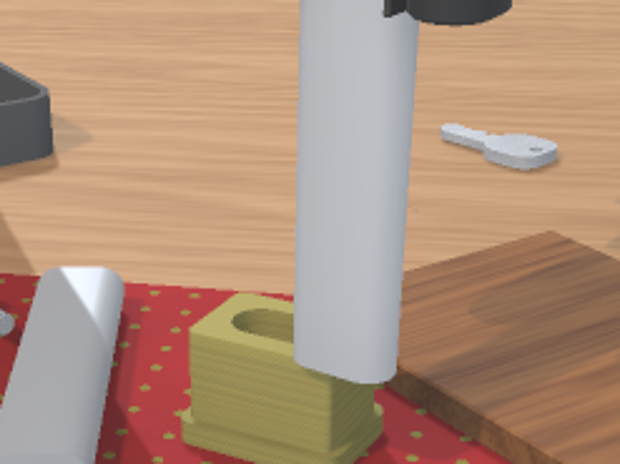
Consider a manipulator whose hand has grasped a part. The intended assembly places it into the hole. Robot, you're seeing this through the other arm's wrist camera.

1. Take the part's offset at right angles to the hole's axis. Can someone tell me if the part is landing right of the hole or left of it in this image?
It's landing right of it.
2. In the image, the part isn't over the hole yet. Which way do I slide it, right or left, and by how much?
Left, 11.7 mm
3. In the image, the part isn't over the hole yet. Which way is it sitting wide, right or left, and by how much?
Right, 11.7 mm
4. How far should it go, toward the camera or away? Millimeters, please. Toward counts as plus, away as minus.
-16.1 mm
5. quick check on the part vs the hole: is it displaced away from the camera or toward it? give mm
toward the camera, 16.1 mm
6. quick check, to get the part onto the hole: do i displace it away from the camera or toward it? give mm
away from the camera, 16.1 mm
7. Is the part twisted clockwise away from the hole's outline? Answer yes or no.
Yes
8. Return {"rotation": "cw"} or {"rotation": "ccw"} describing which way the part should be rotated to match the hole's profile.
{"rotation": "ccw"}
